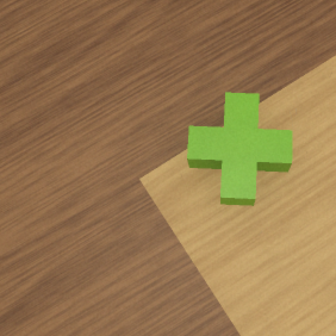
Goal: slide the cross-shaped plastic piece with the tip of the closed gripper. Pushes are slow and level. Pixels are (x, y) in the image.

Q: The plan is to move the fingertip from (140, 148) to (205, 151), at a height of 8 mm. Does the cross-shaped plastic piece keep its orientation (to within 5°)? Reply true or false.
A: true
